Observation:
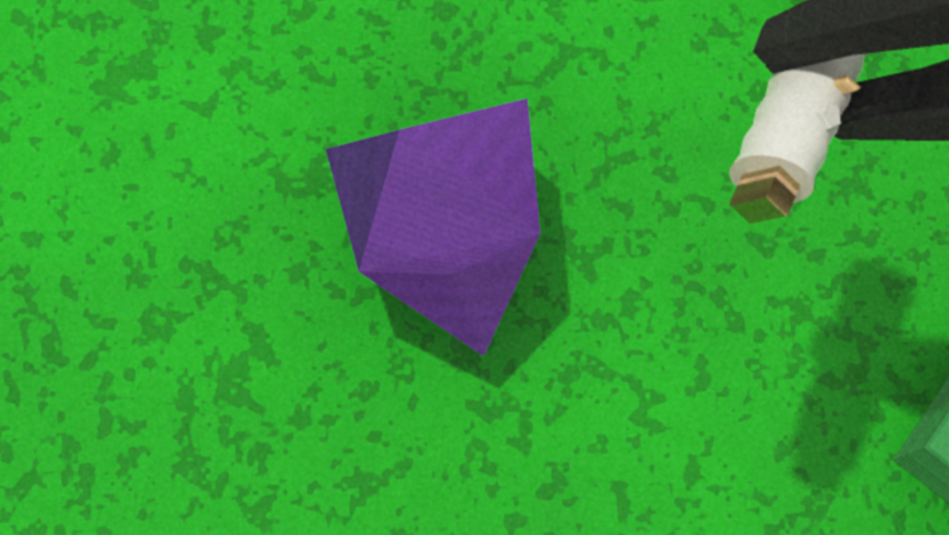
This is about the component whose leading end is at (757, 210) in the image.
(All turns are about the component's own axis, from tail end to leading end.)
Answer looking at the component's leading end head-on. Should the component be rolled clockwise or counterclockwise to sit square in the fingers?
clockwise
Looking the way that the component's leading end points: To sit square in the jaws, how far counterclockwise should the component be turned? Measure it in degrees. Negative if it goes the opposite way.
5
